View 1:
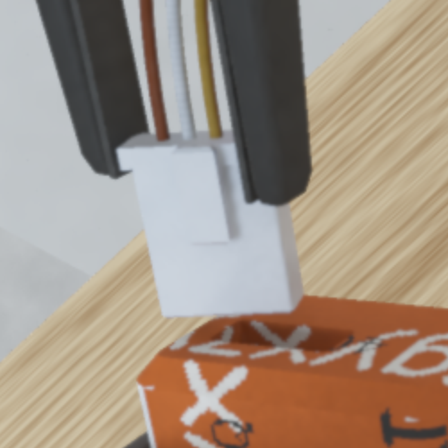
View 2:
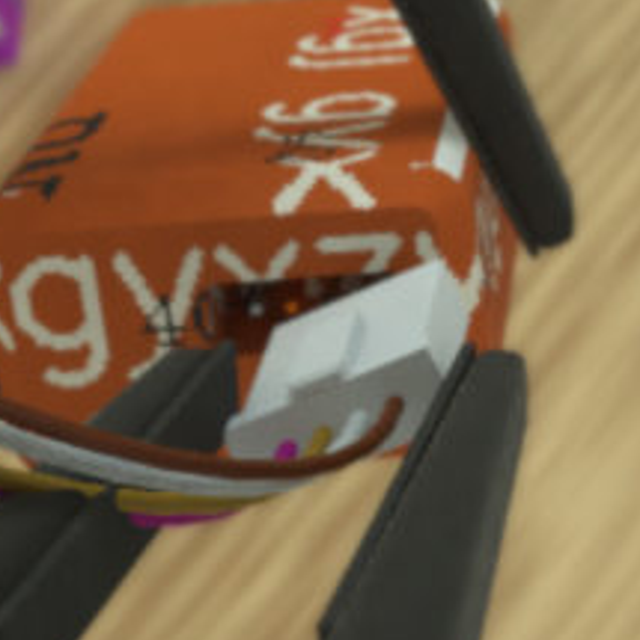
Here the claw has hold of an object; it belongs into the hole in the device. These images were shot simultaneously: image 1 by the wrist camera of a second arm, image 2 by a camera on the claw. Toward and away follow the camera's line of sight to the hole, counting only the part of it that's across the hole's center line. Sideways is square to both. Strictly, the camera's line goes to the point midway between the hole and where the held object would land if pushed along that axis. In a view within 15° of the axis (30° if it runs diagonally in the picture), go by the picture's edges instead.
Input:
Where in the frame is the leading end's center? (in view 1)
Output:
(234, 307)
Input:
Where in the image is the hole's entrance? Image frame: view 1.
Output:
(282, 335)
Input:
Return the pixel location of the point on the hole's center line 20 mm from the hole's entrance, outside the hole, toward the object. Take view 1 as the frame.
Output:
(248, 136)
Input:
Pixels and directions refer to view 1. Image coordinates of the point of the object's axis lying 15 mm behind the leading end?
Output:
(207, 159)
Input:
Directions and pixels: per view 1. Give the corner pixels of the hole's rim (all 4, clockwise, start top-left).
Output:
(206, 340), (240, 319), (357, 330), (326, 353)
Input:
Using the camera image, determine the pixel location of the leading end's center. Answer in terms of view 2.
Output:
(372, 322)
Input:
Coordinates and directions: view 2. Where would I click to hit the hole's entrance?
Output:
(306, 314)
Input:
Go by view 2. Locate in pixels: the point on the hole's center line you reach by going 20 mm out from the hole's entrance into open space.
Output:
(262, 436)
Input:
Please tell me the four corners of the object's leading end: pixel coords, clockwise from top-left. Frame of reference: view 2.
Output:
(271, 328), (440, 256), (471, 316), (305, 386)
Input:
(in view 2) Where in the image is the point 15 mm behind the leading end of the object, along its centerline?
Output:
(345, 412)
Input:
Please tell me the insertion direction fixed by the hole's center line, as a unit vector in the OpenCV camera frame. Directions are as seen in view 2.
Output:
[-0.07, -0.35, 0.93]
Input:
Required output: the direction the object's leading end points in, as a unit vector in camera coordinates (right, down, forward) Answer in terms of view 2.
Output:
[-0.07, -0.35, 0.93]
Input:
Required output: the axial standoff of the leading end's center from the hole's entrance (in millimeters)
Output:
3 mm
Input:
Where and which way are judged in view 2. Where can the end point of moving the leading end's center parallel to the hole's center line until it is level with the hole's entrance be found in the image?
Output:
(376, 307)
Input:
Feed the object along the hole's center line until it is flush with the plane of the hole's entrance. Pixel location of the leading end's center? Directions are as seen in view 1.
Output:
(239, 331)
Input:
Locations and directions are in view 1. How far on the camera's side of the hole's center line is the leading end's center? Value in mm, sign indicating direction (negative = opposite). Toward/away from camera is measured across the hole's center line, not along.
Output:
-3
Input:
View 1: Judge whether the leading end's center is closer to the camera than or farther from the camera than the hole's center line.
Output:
farther
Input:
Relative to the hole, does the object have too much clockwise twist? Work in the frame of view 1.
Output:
No.
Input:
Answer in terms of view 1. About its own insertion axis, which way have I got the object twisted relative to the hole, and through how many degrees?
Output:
Counterclockwise, through 20 degrees.
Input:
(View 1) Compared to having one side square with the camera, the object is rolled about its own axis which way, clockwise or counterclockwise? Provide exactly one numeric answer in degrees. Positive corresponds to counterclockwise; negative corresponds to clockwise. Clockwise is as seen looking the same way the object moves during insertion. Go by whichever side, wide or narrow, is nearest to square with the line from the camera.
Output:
-18
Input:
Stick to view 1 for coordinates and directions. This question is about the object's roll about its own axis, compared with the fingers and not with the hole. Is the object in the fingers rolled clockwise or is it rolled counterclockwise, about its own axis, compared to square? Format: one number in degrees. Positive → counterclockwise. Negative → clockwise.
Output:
23
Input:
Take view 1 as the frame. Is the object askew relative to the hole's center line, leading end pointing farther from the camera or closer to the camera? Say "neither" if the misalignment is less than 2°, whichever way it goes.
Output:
neither
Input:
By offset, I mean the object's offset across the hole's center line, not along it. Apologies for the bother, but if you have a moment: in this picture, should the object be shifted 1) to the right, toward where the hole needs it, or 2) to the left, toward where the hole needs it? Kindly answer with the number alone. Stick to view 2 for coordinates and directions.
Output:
2
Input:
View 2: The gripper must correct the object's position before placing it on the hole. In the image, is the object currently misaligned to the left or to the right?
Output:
To the right
